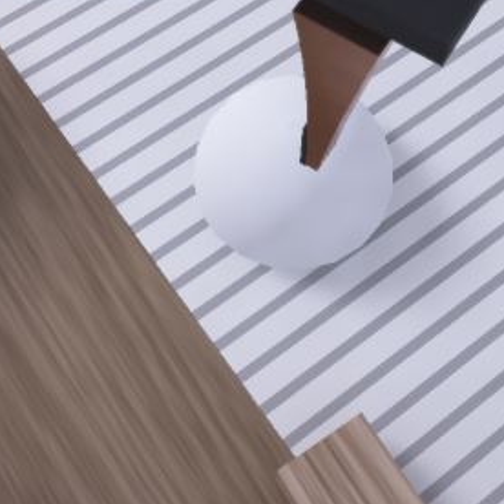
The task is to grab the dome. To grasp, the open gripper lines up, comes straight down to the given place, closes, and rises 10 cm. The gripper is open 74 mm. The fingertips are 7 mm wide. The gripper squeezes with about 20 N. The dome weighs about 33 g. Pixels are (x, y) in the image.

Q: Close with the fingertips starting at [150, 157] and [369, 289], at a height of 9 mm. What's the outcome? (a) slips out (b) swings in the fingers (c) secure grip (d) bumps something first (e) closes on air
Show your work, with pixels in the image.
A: Way in: clear.
The fingers overlap it by 15 mm from their tips.
They meet a corner or a slope.
That's too steep for friction to hold.
Answer: a
